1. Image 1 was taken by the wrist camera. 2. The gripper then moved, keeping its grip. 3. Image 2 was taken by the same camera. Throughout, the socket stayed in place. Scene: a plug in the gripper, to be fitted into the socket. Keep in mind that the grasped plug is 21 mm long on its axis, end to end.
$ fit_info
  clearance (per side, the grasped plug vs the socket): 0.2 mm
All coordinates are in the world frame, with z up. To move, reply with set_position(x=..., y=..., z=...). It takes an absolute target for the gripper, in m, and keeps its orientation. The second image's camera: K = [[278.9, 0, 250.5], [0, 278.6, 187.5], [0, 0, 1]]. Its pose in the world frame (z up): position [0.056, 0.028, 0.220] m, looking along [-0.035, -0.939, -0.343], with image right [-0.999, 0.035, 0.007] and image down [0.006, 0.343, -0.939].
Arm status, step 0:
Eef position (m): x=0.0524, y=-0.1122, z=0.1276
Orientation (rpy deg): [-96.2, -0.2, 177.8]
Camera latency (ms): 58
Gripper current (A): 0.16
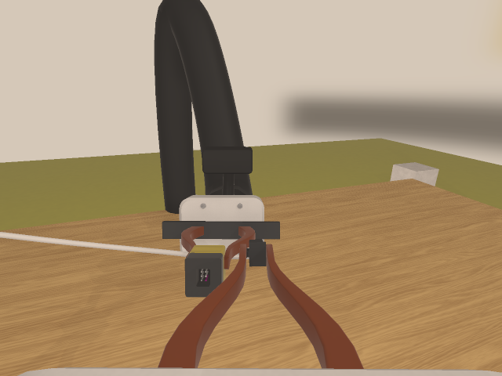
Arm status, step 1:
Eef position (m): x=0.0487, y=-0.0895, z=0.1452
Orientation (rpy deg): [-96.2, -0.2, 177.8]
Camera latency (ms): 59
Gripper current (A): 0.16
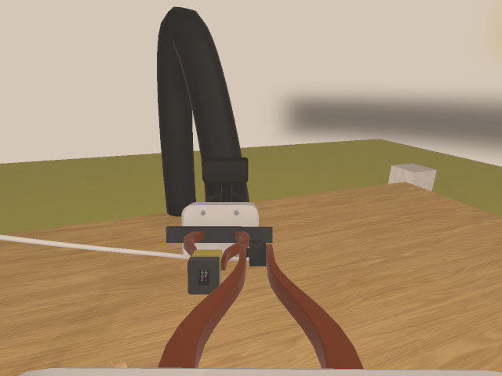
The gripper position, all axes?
x=0.0487, y=-0.0895, z=0.1452

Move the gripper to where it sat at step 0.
set_position(x=0.0524, y=-0.1122, z=0.1276)

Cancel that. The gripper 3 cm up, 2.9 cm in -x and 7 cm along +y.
set_position(x=0.0197, y=-0.0195, z=0.1752)
